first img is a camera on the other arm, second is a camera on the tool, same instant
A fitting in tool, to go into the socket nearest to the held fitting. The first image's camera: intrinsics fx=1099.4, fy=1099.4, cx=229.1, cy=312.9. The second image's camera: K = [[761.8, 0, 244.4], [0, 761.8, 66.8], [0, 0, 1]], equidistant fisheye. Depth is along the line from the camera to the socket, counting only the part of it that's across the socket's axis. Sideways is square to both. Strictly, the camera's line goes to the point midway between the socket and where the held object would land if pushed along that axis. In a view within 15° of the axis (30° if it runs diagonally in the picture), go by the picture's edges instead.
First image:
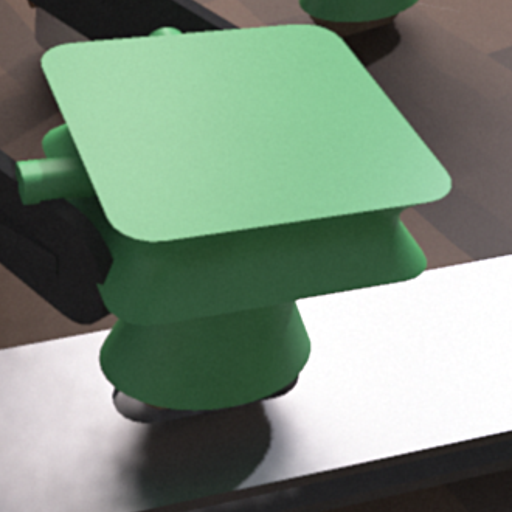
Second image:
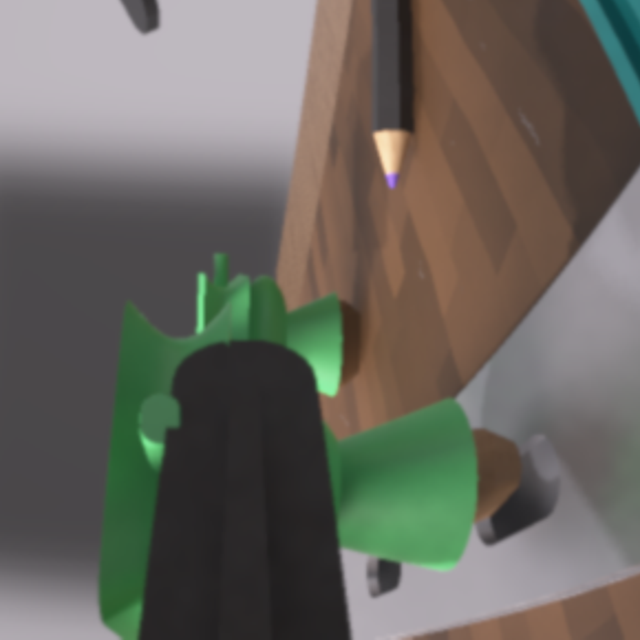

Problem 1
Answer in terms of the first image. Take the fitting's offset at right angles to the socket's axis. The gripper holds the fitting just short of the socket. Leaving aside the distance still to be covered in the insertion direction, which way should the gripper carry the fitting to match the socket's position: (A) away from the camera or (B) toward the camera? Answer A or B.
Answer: A
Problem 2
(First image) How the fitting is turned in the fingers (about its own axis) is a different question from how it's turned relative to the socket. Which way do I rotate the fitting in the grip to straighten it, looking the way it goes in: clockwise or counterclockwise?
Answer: counterclockwise
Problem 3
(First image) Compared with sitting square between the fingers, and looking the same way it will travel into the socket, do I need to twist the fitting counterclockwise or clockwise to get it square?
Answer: counterclockwise
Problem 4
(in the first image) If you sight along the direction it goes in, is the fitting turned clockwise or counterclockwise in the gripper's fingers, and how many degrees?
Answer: Clockwise, 25.6 degrees
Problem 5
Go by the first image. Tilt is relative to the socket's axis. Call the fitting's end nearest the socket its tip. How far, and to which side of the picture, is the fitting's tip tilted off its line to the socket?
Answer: 5.3° to the left
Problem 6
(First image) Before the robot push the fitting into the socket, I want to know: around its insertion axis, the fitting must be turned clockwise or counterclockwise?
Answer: Clockwise
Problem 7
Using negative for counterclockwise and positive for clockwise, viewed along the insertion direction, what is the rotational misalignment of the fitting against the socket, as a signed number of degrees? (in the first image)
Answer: -4.1°
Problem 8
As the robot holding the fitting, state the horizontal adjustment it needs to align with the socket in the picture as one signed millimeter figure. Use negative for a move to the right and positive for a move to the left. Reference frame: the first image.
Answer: -0.7 mm
